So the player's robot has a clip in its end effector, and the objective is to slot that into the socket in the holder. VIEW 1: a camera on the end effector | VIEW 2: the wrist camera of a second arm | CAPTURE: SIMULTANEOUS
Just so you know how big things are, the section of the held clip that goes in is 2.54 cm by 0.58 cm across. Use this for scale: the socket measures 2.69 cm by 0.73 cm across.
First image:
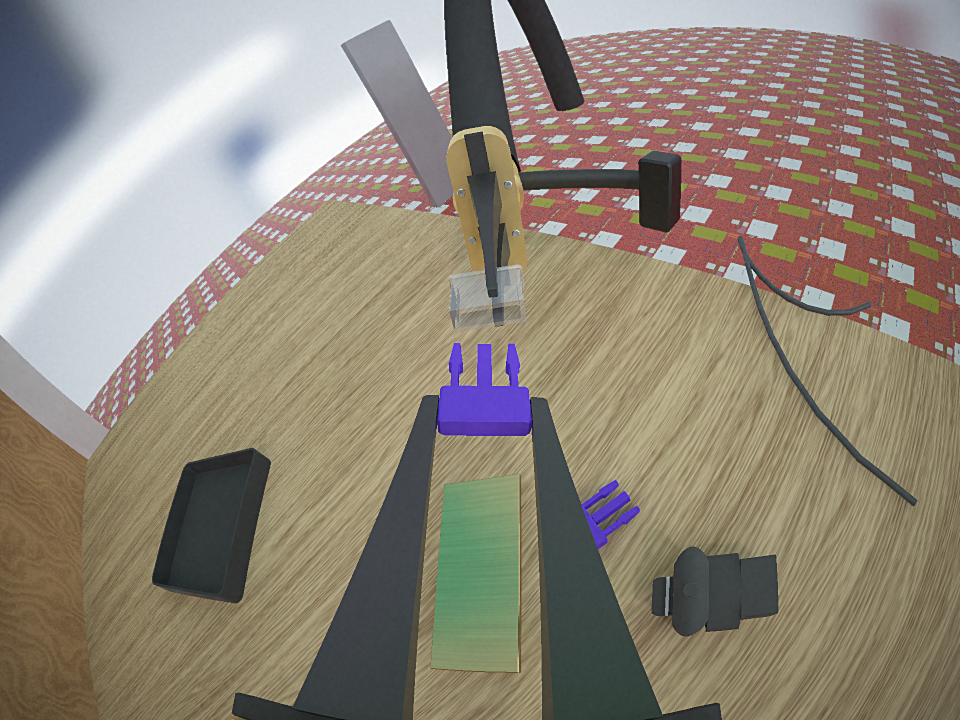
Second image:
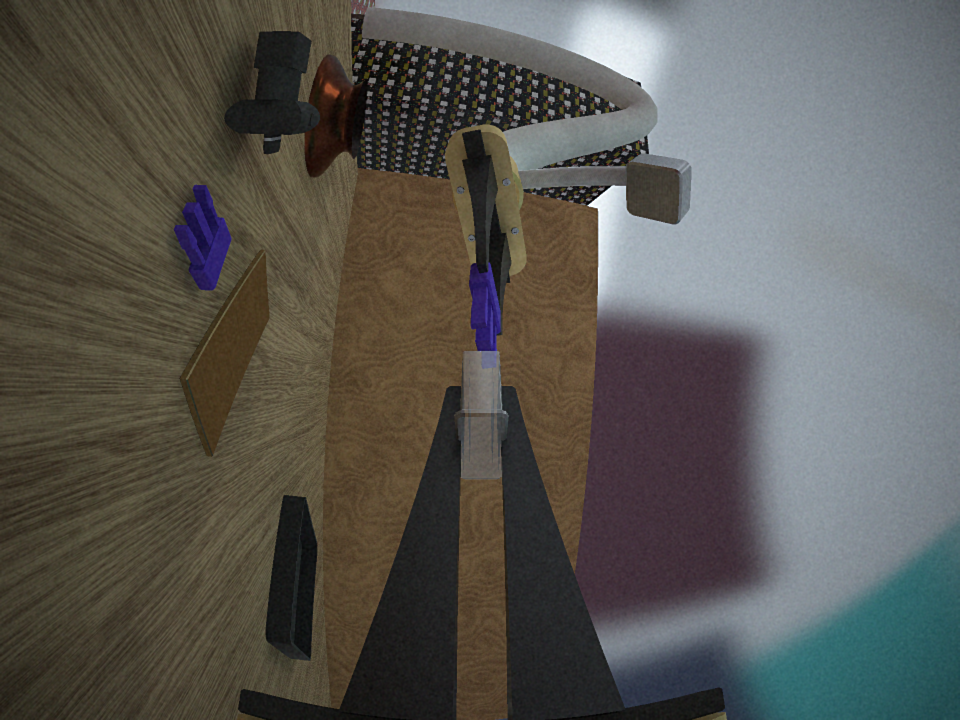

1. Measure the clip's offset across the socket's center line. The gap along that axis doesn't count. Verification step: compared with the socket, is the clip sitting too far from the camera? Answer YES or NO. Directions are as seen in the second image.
YES

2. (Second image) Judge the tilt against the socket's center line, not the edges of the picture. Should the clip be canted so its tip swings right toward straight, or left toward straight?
Right

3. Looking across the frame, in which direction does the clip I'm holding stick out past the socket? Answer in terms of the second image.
To the right.

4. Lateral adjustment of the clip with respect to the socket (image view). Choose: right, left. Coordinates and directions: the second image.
Left
